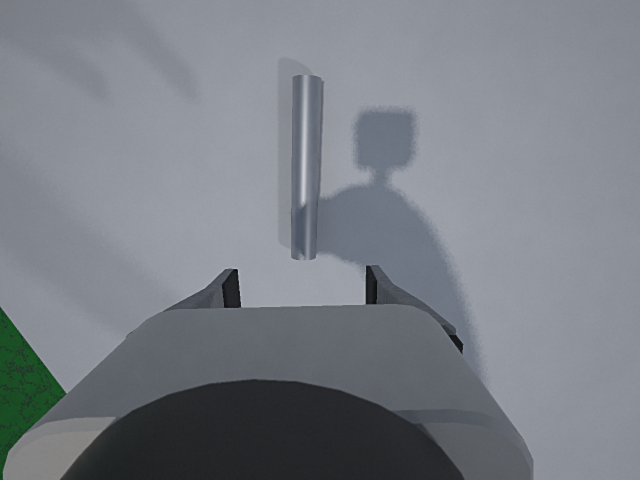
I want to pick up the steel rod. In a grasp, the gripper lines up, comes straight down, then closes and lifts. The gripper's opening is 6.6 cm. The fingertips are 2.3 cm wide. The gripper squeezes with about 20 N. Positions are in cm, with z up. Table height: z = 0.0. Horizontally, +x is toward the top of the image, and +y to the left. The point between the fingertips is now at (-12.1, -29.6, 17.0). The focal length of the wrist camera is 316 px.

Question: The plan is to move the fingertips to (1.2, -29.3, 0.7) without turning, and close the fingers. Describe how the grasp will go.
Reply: It swings in the fingers, since they grip too far from its center of mass.
